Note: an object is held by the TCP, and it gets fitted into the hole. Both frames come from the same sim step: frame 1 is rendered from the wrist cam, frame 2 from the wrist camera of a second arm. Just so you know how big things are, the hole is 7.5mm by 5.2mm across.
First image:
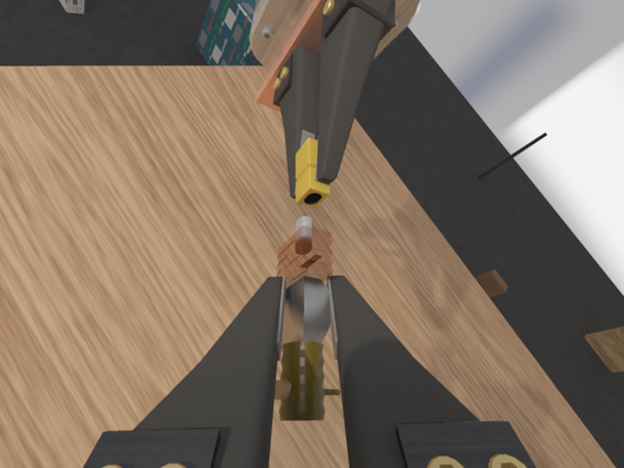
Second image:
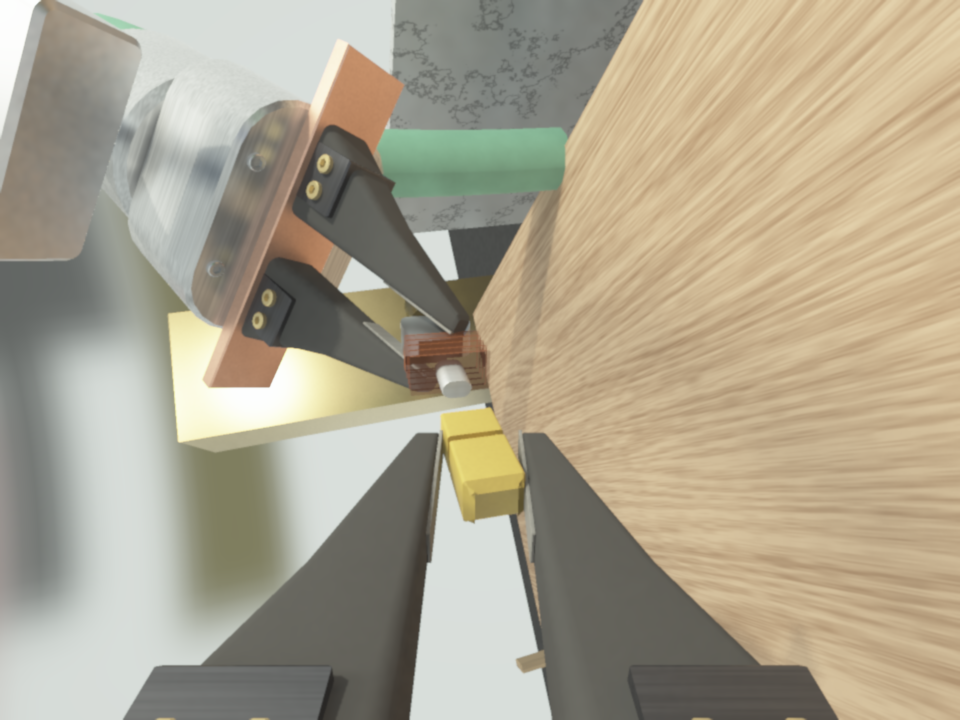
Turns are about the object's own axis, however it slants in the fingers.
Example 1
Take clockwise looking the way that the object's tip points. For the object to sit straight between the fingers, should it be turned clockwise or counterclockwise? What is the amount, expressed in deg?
counterclockwise, 27.8 degrees
